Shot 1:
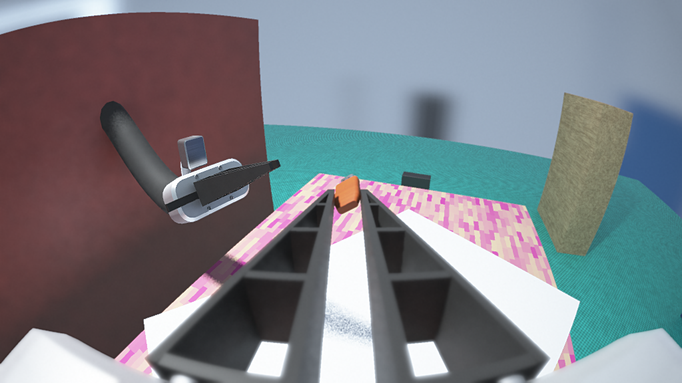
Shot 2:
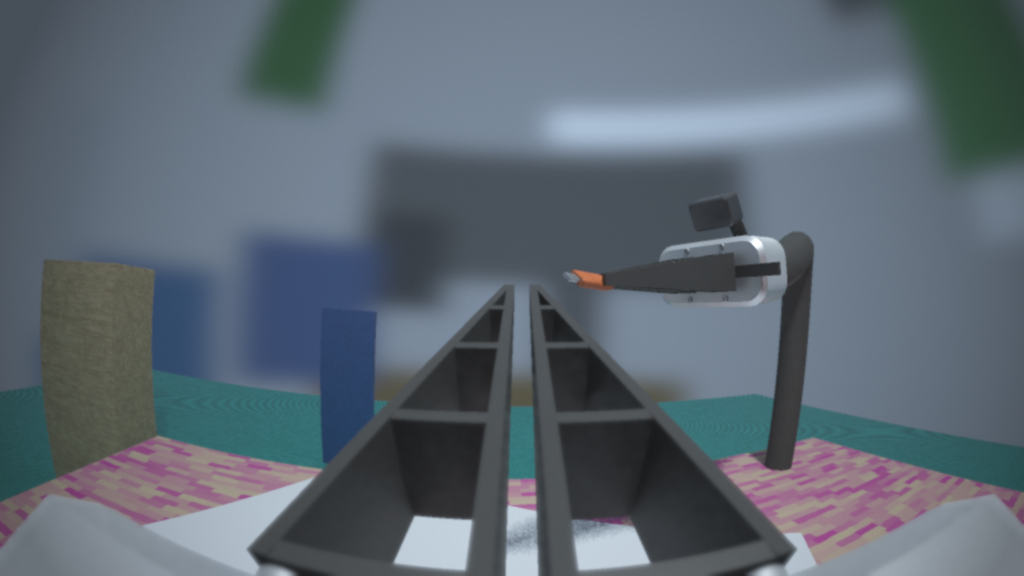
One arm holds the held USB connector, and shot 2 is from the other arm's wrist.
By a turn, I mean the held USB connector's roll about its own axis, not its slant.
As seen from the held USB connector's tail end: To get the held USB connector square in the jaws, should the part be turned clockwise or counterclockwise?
Clockwise
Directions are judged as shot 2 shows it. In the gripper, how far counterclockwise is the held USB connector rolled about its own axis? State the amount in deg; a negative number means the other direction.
-30.9
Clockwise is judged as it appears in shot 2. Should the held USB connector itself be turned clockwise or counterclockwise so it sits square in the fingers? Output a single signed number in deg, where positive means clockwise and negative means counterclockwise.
-30.9
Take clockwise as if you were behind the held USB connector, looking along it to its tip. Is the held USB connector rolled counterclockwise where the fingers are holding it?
Yes
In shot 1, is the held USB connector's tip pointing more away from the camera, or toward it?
Away
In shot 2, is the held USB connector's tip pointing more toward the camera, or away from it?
Toward
